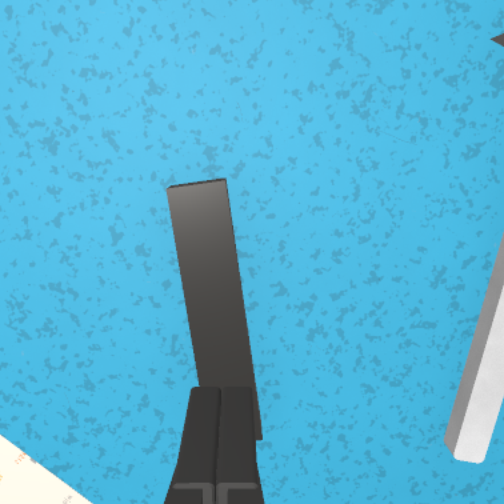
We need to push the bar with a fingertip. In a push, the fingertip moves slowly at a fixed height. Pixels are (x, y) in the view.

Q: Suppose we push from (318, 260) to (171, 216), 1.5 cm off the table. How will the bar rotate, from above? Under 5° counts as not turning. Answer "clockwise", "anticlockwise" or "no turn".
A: anticlockwise
